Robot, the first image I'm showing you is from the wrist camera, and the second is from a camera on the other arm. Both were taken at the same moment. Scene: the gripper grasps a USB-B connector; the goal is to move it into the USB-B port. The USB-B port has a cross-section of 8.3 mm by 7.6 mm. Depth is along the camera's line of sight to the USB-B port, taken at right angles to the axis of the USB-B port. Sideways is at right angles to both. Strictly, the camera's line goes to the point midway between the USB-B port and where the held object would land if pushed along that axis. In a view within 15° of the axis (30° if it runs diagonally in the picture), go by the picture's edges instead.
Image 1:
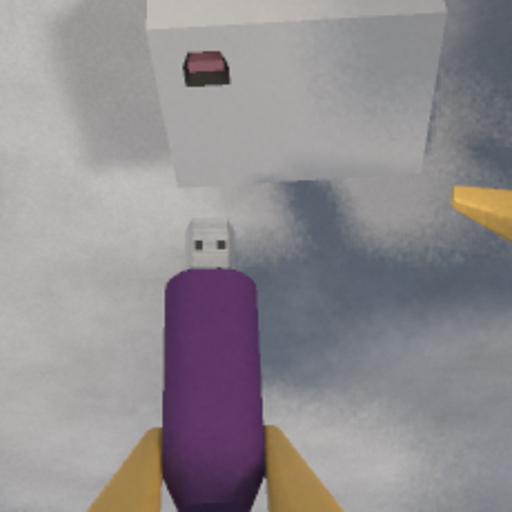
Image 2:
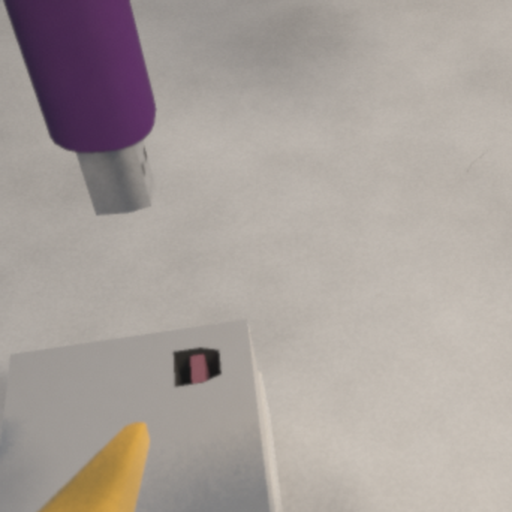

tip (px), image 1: (210, 232)
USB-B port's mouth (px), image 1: (206, 69)
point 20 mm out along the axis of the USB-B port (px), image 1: (207, 149)
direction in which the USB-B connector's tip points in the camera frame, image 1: [-0.06, -0.87, 0.50]
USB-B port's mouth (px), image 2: (197, 365)
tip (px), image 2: (126, 197)
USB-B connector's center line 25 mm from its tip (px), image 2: (78, 32)
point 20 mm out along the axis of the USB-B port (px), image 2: (172, 275)
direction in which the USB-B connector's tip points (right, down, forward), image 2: [-0.02, 0.69, 0.72]
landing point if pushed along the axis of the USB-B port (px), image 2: (176, 368)
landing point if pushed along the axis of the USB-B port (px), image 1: (207, 83)
